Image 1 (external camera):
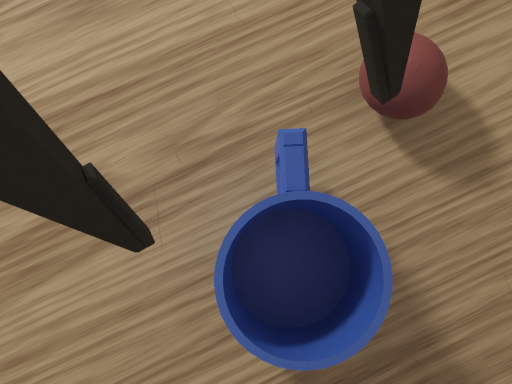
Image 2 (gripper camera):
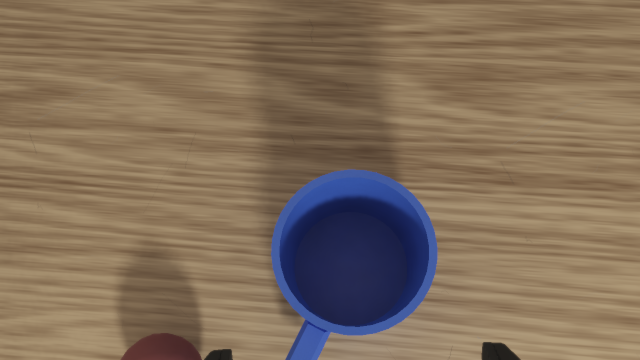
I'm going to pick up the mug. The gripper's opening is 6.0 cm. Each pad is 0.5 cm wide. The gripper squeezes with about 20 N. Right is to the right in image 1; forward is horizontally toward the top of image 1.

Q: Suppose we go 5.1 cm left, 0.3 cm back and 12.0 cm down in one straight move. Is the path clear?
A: Yes
